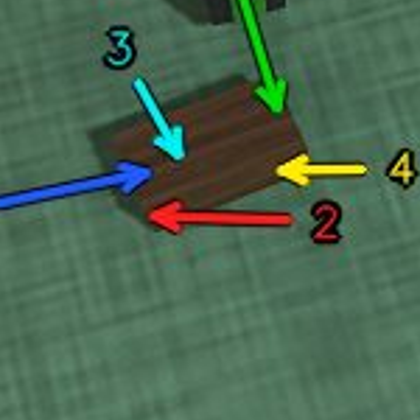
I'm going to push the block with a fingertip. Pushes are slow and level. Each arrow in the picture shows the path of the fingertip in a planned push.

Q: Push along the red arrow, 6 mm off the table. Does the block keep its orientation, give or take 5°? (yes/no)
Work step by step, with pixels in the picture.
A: The push goes from (287, 220) to (154, 216).
In the picture, it goes mostly left.
The center of mass is at (213, 154).
The push's line passes below the center of mass.
Pushing left, below the center of mass, turns it clockwise.
Answer: no
